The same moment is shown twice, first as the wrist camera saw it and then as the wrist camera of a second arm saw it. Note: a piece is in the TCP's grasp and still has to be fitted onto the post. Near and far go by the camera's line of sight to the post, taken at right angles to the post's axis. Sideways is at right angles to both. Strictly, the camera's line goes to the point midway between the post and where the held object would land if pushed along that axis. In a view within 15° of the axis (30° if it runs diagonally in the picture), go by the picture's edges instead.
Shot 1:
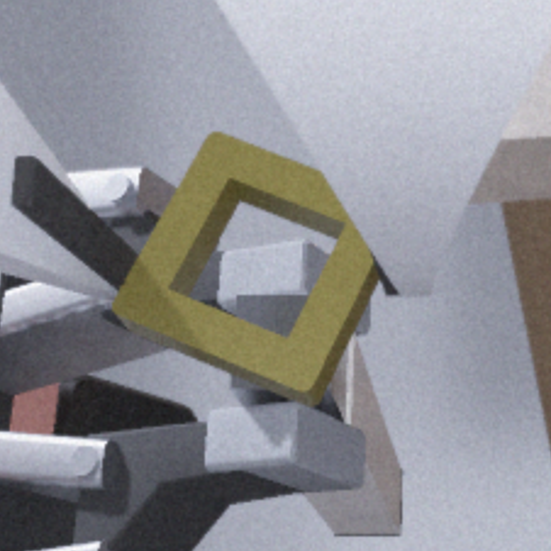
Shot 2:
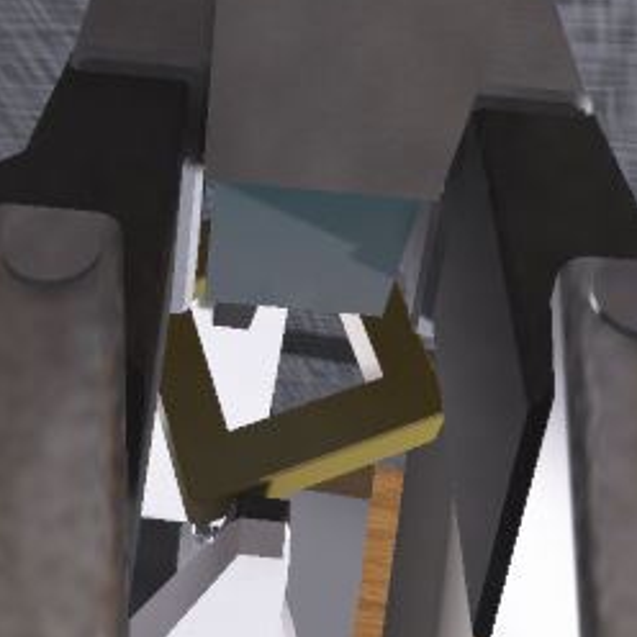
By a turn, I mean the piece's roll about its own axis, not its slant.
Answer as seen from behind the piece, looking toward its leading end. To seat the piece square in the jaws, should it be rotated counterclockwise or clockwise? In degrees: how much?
23° counterclockwise

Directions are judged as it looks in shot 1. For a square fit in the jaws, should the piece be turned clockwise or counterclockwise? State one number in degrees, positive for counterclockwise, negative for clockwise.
23

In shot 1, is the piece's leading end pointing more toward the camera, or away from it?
Away

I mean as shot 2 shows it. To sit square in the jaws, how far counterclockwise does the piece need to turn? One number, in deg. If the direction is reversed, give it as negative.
-23
